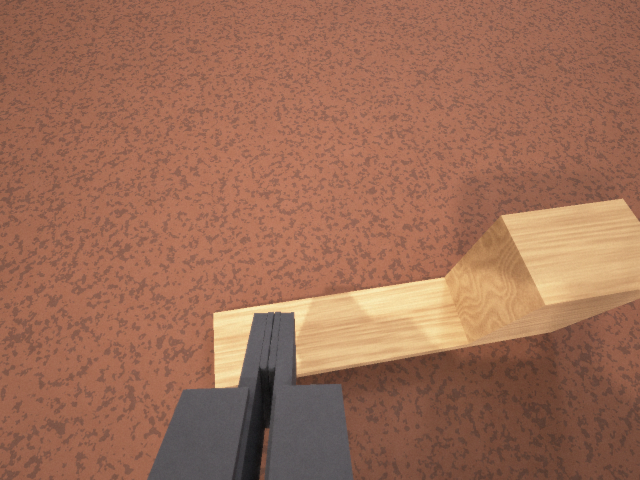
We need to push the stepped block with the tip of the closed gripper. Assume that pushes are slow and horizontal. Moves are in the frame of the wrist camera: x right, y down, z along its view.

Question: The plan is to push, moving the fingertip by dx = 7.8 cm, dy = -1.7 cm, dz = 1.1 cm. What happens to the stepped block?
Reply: It slides along with almost no turn.
